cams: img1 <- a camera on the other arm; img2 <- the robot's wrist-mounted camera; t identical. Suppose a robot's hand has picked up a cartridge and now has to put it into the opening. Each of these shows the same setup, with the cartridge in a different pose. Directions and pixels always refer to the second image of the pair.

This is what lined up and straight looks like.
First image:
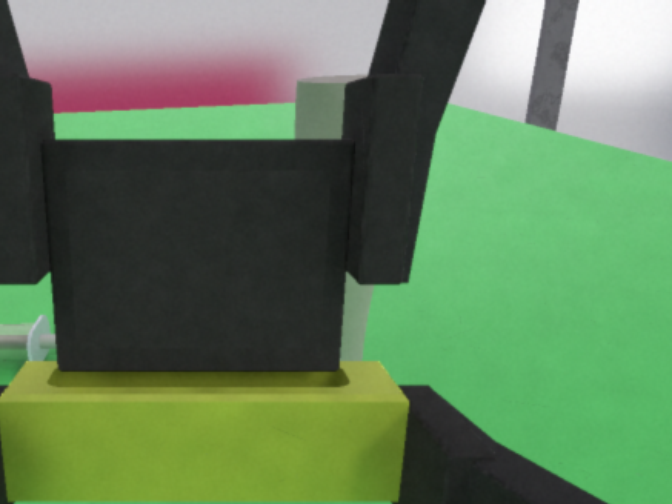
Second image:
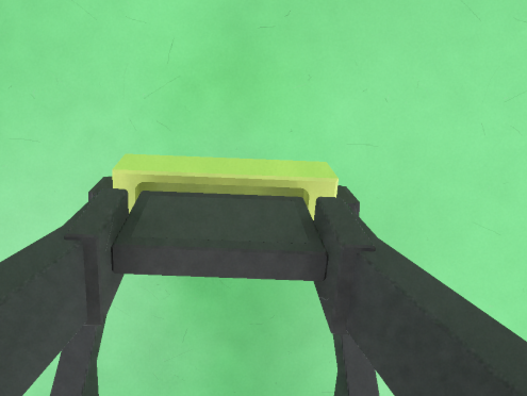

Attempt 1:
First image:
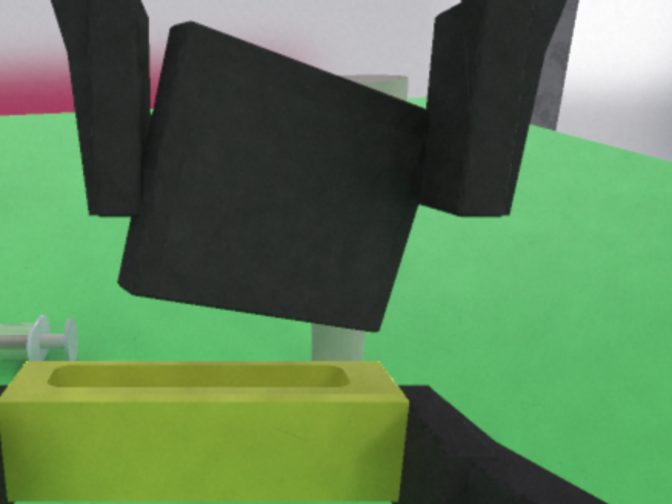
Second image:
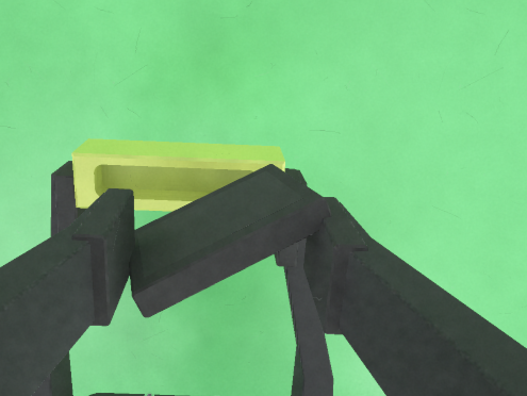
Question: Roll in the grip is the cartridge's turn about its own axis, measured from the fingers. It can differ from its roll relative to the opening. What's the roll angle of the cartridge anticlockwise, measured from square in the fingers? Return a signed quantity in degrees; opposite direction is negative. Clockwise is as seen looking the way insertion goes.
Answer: 26
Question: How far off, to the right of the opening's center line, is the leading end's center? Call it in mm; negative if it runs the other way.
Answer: 11.2
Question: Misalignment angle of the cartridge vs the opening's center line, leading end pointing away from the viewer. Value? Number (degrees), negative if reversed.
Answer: 7
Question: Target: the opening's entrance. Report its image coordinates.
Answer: (176, 184)

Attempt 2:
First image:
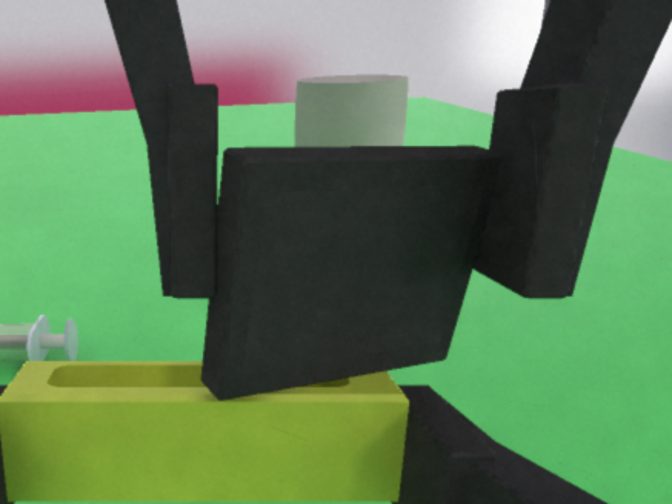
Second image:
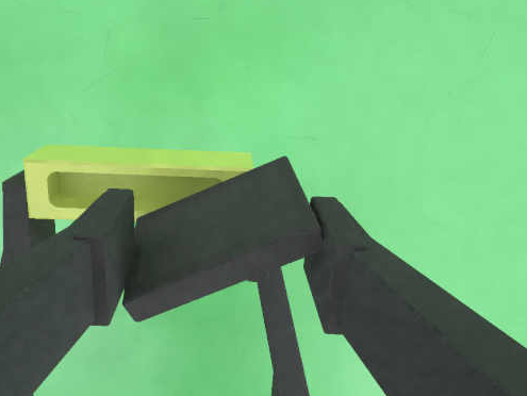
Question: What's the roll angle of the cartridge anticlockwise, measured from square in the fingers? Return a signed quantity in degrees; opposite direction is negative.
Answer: 26
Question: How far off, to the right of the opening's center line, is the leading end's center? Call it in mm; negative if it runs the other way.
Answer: 24.3
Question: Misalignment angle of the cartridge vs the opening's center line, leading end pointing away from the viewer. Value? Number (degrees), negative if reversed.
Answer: -8
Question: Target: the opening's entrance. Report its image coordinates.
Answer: (136, 192)

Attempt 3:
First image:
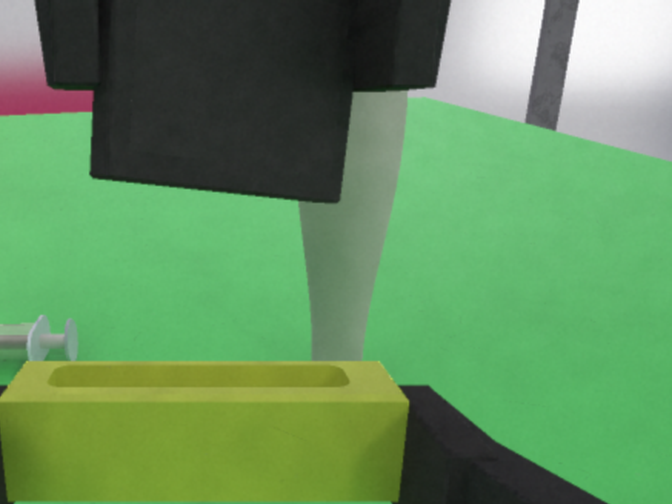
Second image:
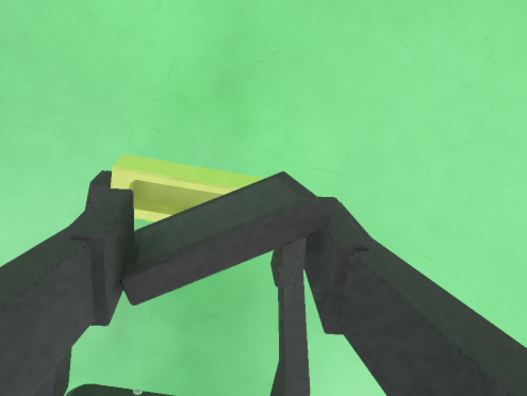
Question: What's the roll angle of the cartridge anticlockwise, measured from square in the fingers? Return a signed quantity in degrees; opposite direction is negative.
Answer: 23
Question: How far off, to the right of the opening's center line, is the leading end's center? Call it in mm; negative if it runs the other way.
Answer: 5.5
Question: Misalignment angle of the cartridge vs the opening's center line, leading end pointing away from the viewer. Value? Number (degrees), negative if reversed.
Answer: 7
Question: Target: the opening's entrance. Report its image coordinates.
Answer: (199, 205)
